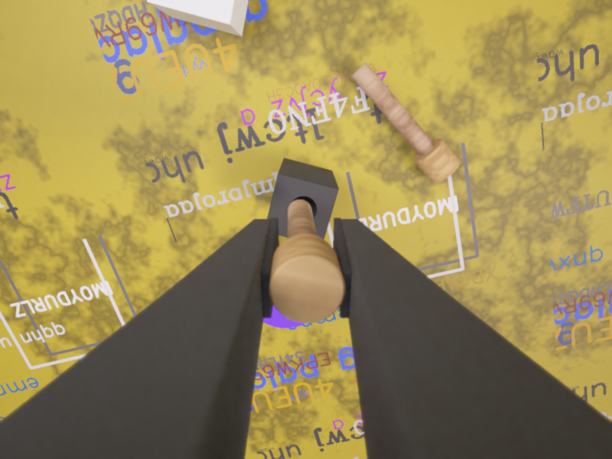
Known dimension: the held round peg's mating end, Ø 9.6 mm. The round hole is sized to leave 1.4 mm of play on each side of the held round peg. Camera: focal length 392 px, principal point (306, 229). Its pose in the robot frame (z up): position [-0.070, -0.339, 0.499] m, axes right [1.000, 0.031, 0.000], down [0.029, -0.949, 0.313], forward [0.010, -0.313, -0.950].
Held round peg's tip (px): (299, 211)
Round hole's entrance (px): (303, 209)
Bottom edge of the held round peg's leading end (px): (299, 222)
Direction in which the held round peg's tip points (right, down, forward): [-0.04, -0.31, 0.95]
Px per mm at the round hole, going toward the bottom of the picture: 2.2
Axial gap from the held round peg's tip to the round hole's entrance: 16.0 mm
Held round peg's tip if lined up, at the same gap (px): (303, 219)
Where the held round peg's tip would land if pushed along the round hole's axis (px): (300, 201)
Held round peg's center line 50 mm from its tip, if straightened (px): (297, 258)
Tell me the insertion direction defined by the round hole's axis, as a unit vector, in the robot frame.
[0.00, 0.00, -1.00]
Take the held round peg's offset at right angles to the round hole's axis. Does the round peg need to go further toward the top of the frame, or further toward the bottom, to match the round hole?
Further toward the bottom
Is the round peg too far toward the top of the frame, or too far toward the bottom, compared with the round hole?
Too far toward the top
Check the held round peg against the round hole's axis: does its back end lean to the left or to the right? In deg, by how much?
Right, 2°
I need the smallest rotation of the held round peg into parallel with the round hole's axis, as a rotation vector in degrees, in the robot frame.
[0, -2, 0]
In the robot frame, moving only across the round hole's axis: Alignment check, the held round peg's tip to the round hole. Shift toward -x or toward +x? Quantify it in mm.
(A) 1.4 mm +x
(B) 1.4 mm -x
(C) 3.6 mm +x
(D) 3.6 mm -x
A
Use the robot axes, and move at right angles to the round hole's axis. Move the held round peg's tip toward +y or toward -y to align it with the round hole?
-y
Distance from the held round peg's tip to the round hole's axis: 3.9 mm
